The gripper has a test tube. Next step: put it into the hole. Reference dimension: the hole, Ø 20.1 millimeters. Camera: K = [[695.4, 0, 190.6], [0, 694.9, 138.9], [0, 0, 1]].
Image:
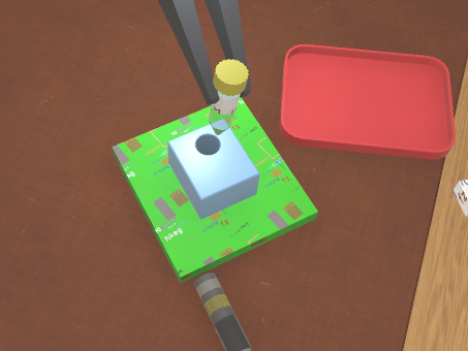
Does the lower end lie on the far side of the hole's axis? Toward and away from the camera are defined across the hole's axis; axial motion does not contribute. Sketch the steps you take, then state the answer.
Lower end at (217, 132), hole at (207, 144)
Gap along the axis ≈ 13.1 mm
Pushed straight in, it lands at (217, 141)
Its miss has a component of 3.2 px to the far side
Scale that way ≈ 1.03 px/mm
Offset = 3.2 / 1.03 = 3.1 mm
Answer: yes
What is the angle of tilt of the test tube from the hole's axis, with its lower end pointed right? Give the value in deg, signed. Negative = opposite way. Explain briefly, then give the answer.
Lower end at (217, 132)
50 mm back along its center line: (226, 94)
If it were straight, that would be at (220, 95)
The difference has a component of 6.8 px right
At about 1.34 px/mm, that's 6.8 / 1.34 = 5.1 mm
Its back end leans asin(5.1 / 50) = 6° that way, so its lower end points left
Answer: -6
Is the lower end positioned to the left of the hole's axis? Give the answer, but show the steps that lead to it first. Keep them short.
Lower end at (217, 132), hole at (207, 144)
Gap along the axis ≈ 13.1 mm
Pushed straight in, it lands at (217, 141)
Its miss has a component of 9.2 px right
Scale that way ≈ 1.22 px/mm
Offset = 9.2 / 1.22 = 7.5 mm
Answer: no
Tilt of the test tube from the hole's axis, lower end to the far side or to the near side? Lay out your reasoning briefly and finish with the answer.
If it were straight, the test tube would be seen about 33° from end-on
It's seen about 36° from end-on
Its back end leans 36 - 33 = 3° to the far side, so its lower end points to the near side
Answer: near side
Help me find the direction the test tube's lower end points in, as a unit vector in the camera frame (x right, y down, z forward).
[-0.10, 0.57, 0.81]
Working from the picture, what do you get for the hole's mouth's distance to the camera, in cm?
57.0 cm
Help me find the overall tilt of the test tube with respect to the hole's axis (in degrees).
6
